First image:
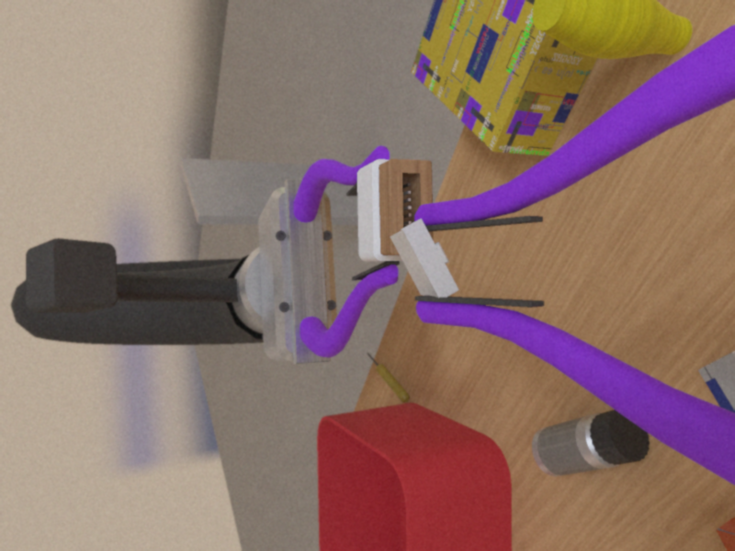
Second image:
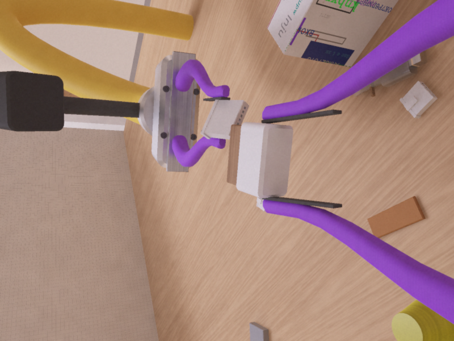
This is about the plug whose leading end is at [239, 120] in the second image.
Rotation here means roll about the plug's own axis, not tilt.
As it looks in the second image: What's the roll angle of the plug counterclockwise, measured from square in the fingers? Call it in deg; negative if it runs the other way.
-27

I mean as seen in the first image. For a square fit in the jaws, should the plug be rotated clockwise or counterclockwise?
clockwise

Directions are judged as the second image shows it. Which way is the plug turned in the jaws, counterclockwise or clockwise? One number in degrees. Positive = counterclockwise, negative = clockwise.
-27

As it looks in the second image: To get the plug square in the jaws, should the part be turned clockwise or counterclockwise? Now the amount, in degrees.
counterclockwise, 27°

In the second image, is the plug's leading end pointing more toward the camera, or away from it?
toward
